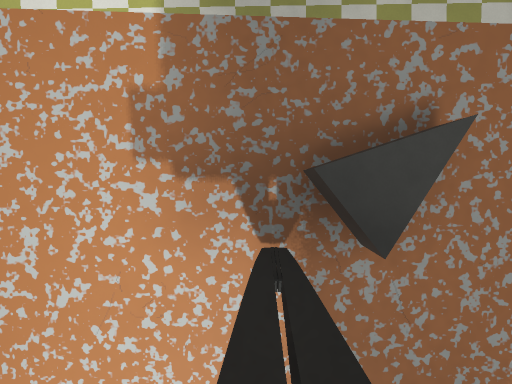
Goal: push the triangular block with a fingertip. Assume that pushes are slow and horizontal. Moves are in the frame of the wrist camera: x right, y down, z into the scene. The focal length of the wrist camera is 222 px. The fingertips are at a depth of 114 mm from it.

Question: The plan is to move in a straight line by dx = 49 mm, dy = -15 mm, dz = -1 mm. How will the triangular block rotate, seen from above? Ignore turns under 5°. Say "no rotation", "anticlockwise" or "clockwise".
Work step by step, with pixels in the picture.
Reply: The push goes from [273, 252] to [370, 222].
In the picture, it goes mostly right.
The center of mass is at [378, 181]. Projected to the push's height, it's at [373, 181].
The push's line passes below the center of mass.
Pushing right, below the center of mass, turns it counterclockwise.
Answer: anticlockwise
